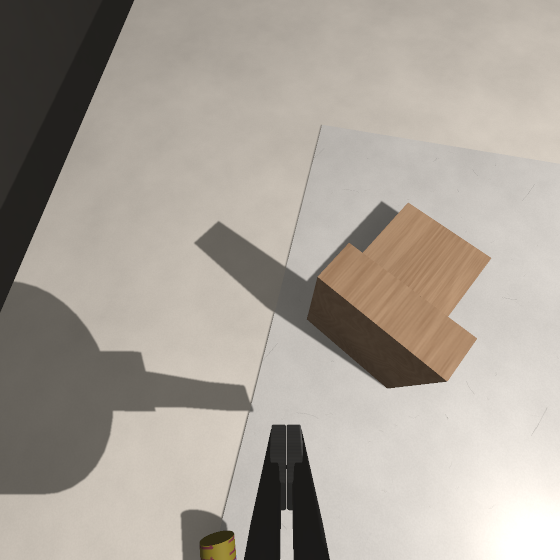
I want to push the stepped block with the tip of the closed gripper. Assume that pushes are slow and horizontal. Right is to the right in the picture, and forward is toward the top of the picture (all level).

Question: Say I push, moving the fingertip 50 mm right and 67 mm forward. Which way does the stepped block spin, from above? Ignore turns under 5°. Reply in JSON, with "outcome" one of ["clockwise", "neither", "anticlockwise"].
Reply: {"outcome": "clockwise"}

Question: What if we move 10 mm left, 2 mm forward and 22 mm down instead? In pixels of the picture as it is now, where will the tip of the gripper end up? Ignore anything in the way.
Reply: (267, 427)

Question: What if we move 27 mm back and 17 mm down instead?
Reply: (286, 495)

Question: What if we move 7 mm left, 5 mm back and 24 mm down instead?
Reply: (272, 442)

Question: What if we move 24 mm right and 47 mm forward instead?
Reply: (332, 333)

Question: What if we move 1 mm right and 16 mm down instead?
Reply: (287, 432)
